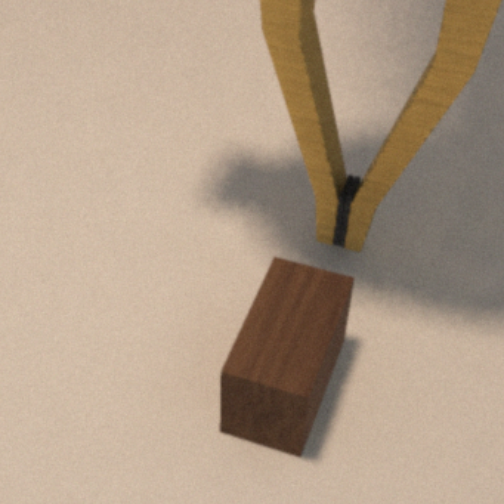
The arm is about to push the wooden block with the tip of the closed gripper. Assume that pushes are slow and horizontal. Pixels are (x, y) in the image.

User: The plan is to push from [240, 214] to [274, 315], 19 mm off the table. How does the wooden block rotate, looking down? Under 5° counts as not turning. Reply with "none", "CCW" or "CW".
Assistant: CW
